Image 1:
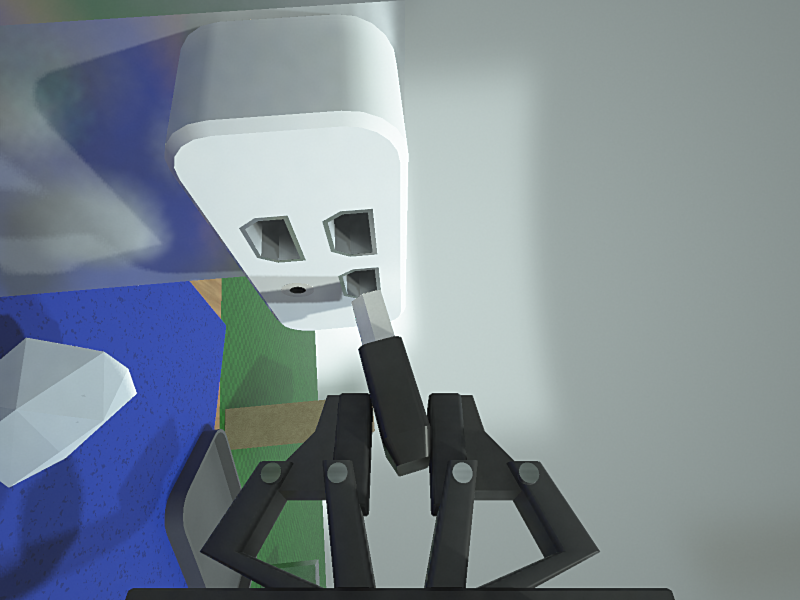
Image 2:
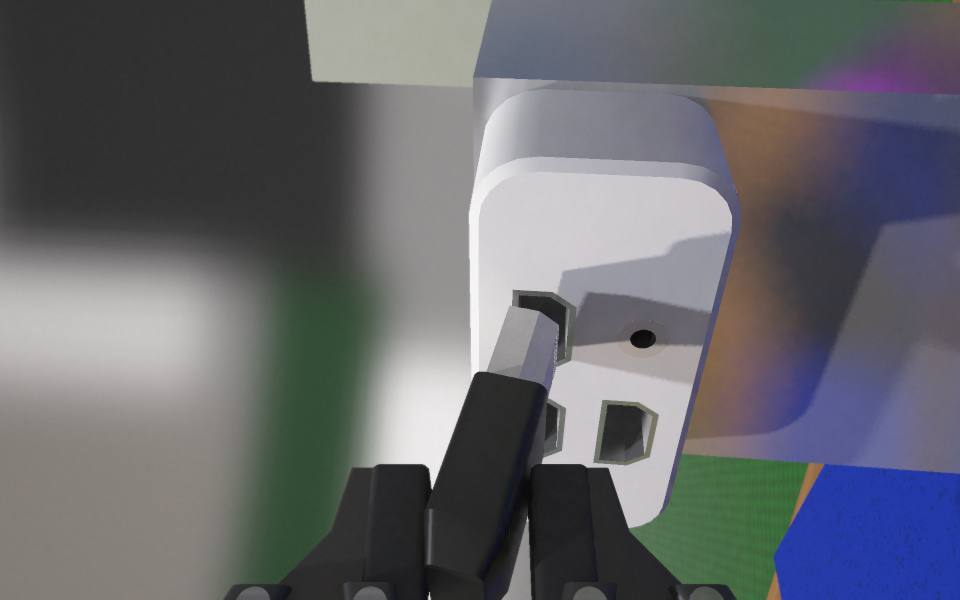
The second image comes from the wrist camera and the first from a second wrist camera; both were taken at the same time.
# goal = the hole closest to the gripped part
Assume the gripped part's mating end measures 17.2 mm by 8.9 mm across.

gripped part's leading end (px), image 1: [367, 307]
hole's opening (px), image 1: [360, 284]
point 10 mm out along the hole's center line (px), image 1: [362, 315]
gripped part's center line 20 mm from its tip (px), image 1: [385, 367]
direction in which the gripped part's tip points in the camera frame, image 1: [-0.27, -0.82, 0.50]
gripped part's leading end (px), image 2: [533, 341]
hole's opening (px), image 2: [542, 332]
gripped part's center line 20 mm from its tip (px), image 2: [505, 433]
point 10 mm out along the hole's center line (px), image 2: [540, 370]
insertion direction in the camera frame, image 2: [0.09, -0.64, 0.77]
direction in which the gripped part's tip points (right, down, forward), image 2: [0.27, -0.71, 0.65]
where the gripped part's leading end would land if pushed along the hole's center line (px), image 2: [535, 318]
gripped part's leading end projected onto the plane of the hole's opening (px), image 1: [366, 289]
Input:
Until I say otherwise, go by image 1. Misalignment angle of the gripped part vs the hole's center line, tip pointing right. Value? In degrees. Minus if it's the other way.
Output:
-10.2
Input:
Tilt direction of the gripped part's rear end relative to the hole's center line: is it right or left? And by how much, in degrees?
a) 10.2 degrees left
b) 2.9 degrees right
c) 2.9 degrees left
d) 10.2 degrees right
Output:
d
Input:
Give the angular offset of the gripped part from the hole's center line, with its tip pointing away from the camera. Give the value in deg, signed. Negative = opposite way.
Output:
7.9
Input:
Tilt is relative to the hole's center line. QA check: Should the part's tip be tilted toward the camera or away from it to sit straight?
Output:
The tip should be tilted 7.9° toward the camera.
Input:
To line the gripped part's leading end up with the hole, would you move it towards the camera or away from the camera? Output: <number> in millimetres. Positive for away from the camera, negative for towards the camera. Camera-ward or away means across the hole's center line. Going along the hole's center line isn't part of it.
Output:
-3.3
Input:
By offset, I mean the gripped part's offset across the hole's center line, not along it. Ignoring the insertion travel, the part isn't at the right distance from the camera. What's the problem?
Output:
It's too far from the camera.
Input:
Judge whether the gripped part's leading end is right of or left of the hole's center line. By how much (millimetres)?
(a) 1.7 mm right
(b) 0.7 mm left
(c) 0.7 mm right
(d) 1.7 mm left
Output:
a
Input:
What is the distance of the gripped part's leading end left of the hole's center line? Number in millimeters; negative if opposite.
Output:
-1.7
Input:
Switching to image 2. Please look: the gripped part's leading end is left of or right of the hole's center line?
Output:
left
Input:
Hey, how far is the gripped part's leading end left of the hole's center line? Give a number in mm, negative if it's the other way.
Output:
1.5
